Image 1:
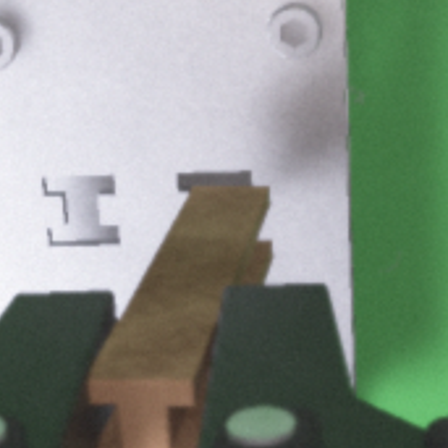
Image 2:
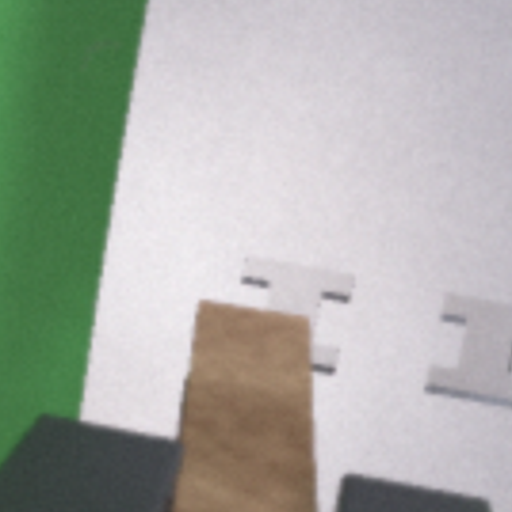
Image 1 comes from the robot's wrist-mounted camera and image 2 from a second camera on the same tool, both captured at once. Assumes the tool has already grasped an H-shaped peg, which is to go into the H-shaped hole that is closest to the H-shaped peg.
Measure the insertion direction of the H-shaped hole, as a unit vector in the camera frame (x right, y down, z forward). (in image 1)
[0.01, -0.39, 0.92]

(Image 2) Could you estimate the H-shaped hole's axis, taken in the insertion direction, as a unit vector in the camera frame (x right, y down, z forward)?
[-0.05, -0.40, 0.92]

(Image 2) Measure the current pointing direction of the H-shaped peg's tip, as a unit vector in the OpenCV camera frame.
[-0.11, -0.41, 0.91]

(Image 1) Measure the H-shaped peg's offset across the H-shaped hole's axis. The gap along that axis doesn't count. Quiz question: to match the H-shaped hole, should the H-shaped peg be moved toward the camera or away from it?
Away from it

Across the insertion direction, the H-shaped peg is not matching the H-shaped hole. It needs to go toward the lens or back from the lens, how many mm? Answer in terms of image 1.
Back from the lens, 2 mm.

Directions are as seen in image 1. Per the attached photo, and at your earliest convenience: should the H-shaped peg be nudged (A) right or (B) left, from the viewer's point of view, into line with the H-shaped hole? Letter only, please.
B

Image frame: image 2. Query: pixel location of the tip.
(244, 358)

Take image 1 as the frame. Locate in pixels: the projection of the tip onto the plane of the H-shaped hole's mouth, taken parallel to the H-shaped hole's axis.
(240, 197)

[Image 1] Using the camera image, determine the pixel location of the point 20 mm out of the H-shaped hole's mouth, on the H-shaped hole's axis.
(196, 268)

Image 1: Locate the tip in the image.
(233, 221)

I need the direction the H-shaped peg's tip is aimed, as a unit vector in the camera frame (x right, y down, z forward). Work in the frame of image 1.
[0.07, -0.39, 0.92]

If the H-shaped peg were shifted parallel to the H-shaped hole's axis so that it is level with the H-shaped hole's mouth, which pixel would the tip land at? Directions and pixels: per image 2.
(252, 322)

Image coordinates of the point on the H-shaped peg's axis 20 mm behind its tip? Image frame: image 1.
(204, 288)

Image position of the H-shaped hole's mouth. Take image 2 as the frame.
(290, 315)

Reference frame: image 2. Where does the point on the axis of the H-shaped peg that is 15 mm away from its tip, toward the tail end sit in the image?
(241, 432)

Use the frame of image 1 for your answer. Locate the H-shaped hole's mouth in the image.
(216, 207)

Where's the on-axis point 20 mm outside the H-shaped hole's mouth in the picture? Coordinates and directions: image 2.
(277, 403)

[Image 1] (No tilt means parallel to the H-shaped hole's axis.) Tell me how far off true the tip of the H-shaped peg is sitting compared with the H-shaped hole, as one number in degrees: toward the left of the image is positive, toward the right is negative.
-3°

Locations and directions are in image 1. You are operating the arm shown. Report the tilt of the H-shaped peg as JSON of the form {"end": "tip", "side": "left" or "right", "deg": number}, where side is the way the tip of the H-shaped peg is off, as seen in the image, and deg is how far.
{"end": "tip", "side": "right", "deg": 3}
